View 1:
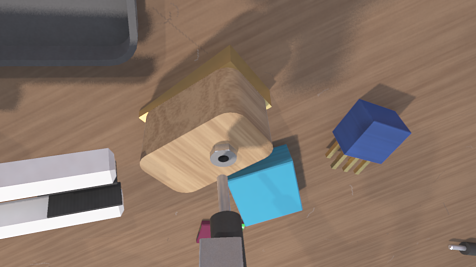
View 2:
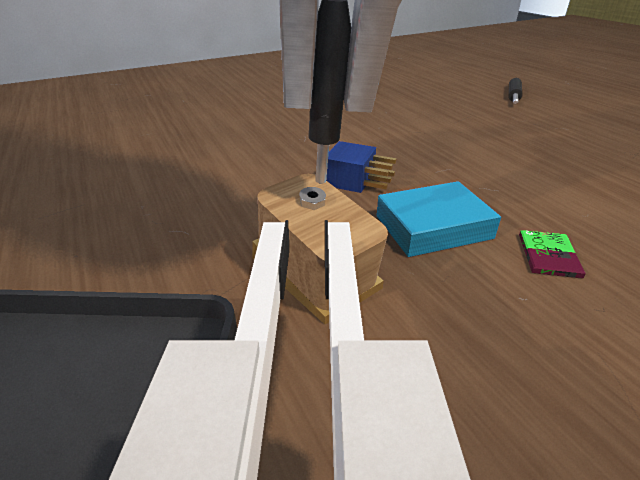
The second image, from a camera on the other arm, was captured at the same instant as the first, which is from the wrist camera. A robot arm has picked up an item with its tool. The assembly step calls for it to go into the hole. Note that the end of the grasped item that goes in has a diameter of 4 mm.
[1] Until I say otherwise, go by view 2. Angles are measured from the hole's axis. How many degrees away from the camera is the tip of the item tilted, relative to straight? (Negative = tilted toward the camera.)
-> -2°
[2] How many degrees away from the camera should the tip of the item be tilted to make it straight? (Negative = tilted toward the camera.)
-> 2°
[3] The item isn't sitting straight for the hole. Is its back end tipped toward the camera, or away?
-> Away
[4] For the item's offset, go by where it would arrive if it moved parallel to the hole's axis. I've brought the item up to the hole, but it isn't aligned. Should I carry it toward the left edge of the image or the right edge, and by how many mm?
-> The left edge, 3 mm
